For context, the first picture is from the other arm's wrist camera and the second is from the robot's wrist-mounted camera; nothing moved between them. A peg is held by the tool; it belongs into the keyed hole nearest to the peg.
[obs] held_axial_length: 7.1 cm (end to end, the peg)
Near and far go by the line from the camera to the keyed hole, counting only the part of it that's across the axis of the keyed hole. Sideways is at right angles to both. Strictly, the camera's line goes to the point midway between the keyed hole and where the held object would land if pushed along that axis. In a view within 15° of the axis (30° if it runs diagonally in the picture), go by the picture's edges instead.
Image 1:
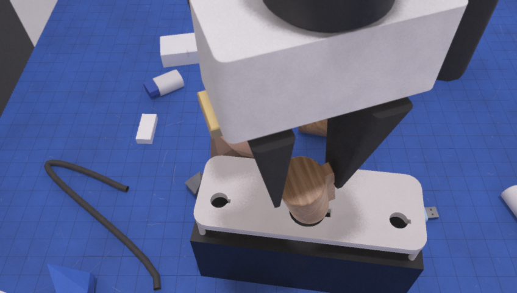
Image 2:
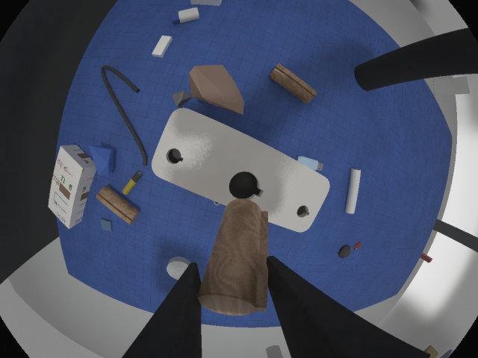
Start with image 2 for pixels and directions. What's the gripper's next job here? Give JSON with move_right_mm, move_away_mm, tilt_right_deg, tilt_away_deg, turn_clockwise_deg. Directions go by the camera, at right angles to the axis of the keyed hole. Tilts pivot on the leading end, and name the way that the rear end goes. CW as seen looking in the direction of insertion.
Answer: {"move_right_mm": 11.0, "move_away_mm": -8.4, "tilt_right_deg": 20, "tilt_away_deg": -8, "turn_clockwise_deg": 27}

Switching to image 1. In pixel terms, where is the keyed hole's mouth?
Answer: [307, 210]

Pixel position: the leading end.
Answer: [308, 204]

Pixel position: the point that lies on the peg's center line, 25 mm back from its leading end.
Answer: [306, 197]

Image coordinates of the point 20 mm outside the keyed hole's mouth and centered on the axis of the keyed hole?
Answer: [309, 196]

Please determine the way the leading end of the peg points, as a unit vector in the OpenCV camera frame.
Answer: [0.17, 0.30, 0.94]

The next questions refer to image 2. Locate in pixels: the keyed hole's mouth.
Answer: [244, 186]

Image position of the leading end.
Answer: [243, 213]

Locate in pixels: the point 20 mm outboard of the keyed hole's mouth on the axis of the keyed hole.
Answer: [248, 192]

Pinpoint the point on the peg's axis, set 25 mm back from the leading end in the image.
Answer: [238, 237]

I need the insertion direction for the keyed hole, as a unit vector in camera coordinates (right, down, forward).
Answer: [-0.13, -0.19, 0.97]

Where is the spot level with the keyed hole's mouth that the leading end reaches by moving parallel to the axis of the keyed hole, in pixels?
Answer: [237, 200]

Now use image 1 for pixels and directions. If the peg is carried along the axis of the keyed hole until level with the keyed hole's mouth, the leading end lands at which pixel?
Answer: [305, 226]

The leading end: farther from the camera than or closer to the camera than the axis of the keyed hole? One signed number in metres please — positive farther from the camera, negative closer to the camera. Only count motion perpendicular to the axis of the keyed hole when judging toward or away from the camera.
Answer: -0.0138

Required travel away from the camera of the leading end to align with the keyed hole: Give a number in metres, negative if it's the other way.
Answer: 0.0138
